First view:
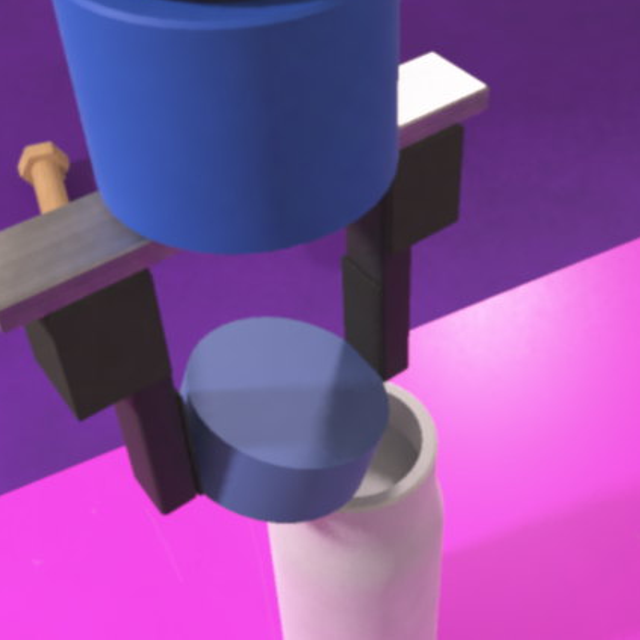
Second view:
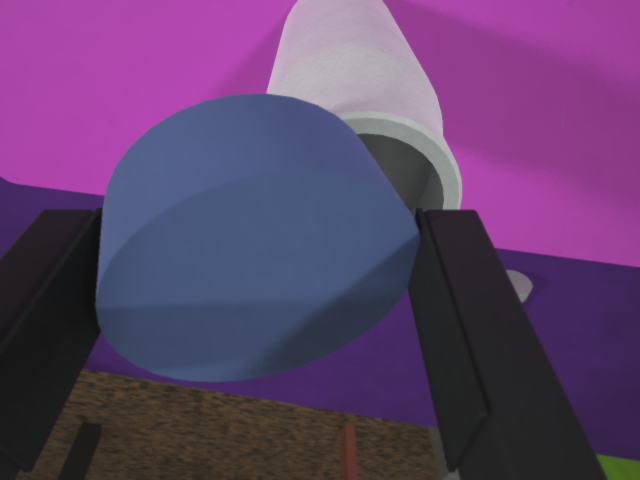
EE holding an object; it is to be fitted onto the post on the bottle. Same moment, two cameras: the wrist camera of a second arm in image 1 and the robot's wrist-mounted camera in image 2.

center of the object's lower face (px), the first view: (271, 442)
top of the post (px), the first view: (353, 438)
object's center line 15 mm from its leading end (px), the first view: (286, 398)
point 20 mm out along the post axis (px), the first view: (352, 386)
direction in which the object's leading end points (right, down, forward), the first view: [-0.31, 0.79, 0.53]
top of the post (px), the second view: (358, 211)
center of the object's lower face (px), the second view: (251, 218)
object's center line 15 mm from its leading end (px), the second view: (269, 281)
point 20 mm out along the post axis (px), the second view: (367, 281)
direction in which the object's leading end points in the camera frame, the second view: [-0.30, -0.70, 0.65]
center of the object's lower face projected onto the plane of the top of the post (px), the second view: (257, 189)
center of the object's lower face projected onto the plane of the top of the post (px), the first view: (274, 466)

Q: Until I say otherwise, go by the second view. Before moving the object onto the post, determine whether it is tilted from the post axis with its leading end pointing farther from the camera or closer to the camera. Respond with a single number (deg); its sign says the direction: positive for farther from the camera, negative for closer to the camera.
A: -5.5

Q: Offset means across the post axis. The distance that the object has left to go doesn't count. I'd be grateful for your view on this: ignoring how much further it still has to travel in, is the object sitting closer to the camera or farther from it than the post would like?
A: closer

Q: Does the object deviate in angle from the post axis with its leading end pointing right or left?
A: left

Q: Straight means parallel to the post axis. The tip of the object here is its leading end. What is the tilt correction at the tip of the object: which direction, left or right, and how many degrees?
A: Right, 17.5°
